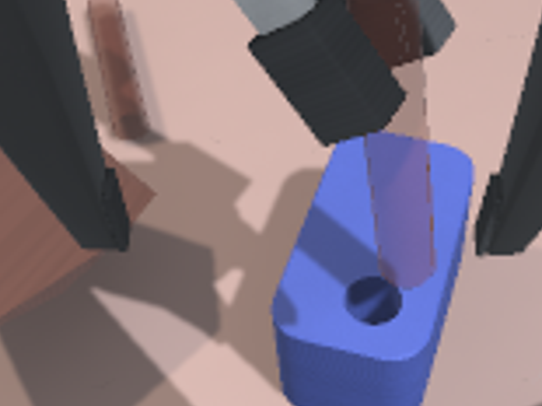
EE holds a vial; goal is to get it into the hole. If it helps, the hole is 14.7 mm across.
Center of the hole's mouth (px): [373, 300]
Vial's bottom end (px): [407, 269]
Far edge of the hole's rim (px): [374, 276]
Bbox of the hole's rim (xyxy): [344, 276, 402, 324]
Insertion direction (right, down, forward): [0.04, 0.56, 0.83]
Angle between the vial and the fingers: 32 deg
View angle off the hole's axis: 34 deg
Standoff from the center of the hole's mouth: 16 mm
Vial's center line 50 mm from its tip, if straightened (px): [419, 115]
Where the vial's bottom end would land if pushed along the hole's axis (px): [404, 307]
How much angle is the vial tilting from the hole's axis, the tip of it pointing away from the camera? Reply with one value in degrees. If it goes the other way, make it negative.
-4
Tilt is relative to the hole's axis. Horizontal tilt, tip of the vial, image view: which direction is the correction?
Left
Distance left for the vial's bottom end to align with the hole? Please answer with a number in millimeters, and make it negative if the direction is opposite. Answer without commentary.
+8
